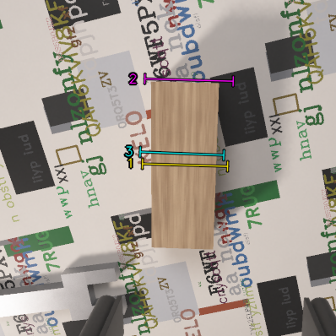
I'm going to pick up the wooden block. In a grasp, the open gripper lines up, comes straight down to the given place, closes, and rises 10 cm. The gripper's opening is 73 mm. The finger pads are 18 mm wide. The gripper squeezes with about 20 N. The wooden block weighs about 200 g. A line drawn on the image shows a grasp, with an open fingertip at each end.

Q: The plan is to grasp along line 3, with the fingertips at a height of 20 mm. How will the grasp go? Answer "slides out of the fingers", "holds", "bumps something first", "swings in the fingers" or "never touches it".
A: holds
